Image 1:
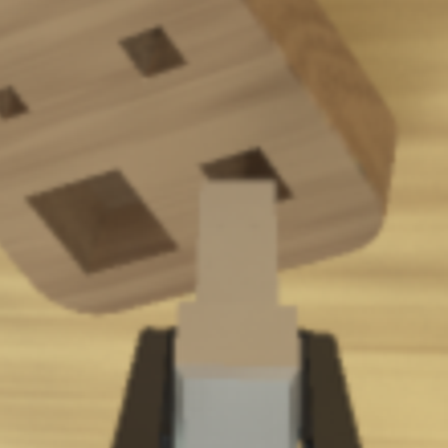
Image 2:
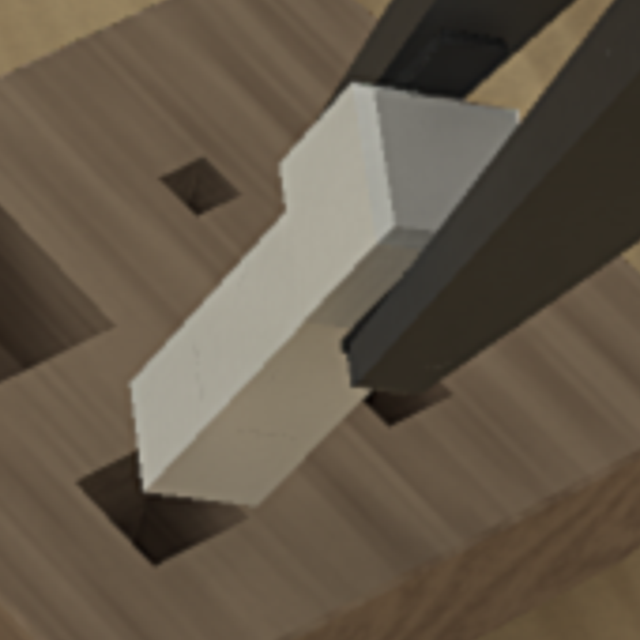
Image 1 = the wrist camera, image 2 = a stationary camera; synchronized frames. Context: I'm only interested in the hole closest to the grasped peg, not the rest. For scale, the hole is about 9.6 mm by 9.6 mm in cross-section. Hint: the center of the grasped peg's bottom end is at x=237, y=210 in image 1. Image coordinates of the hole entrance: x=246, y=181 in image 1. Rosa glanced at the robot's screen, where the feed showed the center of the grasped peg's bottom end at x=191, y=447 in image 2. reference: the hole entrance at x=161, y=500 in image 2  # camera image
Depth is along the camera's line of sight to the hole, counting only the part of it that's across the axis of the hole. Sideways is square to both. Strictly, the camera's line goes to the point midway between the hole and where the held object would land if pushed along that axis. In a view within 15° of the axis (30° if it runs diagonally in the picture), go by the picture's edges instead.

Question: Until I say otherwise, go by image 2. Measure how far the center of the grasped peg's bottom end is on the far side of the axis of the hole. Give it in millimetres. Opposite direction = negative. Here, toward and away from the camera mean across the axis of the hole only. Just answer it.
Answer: 0.4

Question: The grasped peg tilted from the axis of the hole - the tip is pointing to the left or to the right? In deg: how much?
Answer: left, 16 degrees

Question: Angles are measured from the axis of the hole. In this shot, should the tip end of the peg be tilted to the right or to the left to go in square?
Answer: It should be tilted to the right.
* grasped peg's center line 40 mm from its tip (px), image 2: x=451, y=172

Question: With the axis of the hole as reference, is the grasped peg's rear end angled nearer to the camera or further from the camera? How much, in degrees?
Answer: nearer, 4 degrees

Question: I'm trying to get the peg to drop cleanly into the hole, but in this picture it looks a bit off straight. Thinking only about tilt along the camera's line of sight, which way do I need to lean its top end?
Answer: Away from the camera
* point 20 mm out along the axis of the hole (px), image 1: x=218, y=295
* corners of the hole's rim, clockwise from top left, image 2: x=74, y=482, x=170, y=433, x=250, y=518, x=153, y=567
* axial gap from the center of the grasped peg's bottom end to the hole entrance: 6.4 mm
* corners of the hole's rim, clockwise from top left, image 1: x=197, y=165, x=259, y=146, x=295, y=197, x=233, y=214
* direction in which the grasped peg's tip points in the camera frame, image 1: [0.08, -0.40, 0.91]
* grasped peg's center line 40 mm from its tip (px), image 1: x=236, y=418
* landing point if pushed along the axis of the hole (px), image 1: x=246, y=176

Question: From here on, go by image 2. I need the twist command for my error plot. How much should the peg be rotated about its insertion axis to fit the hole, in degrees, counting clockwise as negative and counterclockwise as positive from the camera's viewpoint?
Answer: 30°
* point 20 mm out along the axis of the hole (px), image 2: x=220, y=329
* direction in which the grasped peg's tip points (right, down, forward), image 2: [-0.30, 0.45, 0.84]
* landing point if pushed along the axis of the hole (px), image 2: x=172, y=499

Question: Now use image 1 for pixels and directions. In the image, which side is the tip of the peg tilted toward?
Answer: Left

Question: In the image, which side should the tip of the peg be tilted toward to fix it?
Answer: Right
